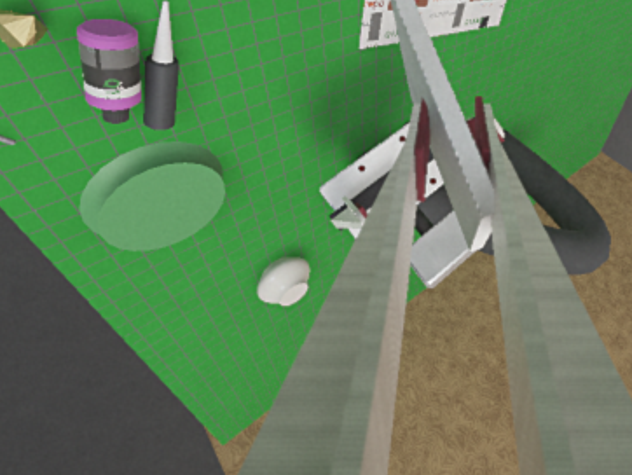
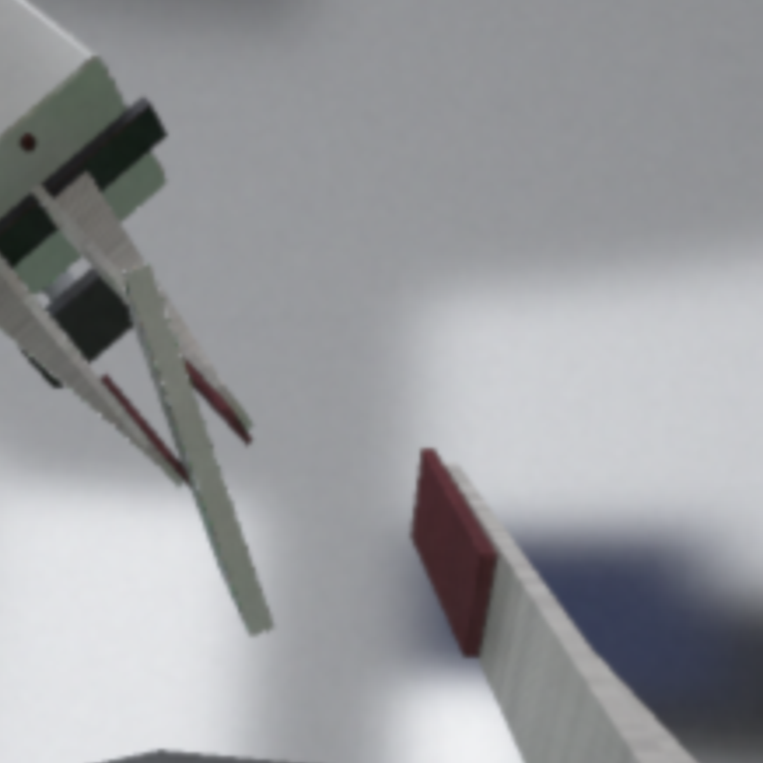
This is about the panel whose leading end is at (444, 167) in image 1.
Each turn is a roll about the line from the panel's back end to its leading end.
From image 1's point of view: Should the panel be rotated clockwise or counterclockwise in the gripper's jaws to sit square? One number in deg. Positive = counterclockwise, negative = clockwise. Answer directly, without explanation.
-21

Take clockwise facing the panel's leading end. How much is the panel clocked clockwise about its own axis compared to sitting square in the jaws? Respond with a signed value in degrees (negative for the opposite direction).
21

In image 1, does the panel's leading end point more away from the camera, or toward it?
away

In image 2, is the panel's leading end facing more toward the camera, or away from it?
toward

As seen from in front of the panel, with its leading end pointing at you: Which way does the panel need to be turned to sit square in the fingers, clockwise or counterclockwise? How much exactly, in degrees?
counterclockwise, 21 degrees
